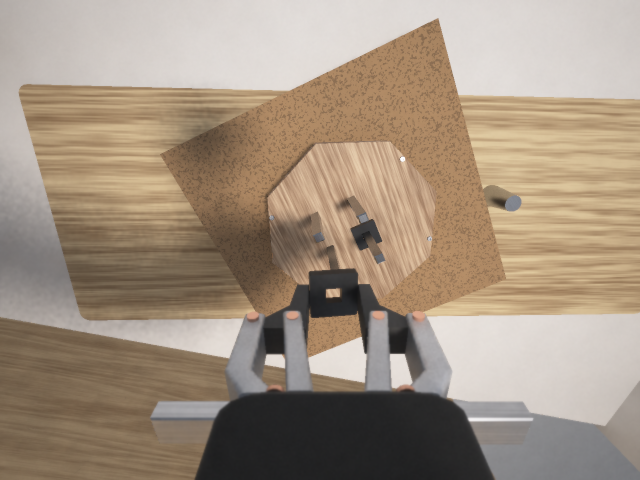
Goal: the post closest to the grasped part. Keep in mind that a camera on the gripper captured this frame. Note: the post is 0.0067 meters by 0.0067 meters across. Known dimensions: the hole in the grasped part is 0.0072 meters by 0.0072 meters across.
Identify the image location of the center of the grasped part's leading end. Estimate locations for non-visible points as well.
(332, 290)
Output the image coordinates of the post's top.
(318, 238)
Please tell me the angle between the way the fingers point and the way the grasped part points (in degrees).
9
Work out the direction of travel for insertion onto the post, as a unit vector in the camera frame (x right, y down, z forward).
[-0.05, -0.34, 0.94]
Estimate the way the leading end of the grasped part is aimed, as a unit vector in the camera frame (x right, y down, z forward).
[-0.11, -0.34, 0.94]
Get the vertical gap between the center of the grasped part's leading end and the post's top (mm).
80.0
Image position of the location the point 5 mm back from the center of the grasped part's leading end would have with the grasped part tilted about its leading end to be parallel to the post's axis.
(333, 295)
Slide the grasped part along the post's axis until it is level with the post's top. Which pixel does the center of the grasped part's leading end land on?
(322, 234)
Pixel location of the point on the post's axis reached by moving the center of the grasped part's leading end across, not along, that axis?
(326, 294)
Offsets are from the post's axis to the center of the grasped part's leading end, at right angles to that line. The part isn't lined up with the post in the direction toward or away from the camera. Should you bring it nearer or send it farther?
Farther
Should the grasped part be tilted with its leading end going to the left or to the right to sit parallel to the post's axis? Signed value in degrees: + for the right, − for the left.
+4
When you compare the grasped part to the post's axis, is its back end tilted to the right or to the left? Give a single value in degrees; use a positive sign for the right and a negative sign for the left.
+4
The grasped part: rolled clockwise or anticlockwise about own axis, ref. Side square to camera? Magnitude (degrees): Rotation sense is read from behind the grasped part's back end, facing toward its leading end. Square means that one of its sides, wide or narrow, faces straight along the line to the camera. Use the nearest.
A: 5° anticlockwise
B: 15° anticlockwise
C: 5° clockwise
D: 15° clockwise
D
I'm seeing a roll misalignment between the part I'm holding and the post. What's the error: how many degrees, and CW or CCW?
23° CW
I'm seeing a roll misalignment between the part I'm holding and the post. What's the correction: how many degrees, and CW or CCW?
23° CCW
